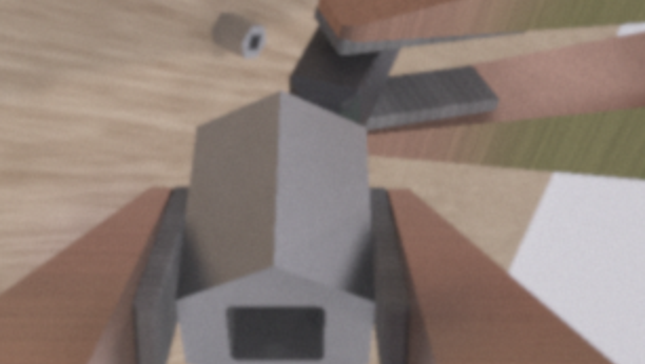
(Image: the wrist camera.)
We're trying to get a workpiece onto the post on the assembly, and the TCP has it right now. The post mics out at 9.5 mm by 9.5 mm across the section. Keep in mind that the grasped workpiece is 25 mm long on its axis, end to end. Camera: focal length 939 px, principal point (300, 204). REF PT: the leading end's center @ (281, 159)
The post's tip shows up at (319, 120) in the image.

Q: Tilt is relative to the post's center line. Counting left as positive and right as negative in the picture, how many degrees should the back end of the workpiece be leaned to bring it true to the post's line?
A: 18.1°

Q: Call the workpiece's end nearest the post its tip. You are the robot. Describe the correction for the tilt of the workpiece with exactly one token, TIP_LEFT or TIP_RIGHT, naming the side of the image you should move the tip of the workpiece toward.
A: TIP_RIGHT

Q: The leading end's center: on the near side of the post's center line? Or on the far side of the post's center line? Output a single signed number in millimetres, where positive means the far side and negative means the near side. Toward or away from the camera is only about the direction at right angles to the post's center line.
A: -0.3

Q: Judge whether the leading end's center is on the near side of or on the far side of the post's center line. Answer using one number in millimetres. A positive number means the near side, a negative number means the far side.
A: 0.3

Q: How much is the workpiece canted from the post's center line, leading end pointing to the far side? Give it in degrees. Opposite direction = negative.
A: 6.9

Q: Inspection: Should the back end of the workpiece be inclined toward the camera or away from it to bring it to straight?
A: The back end should be inclined 6.9° away from the camera.
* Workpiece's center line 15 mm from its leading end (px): (278, 257)
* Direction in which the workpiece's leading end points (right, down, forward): [0.01, -0.74, 0.67]
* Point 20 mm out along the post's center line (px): (260, 235)
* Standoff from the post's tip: 8.8 mm
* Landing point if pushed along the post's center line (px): (306, 112)
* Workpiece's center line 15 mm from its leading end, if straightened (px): (233, 251)
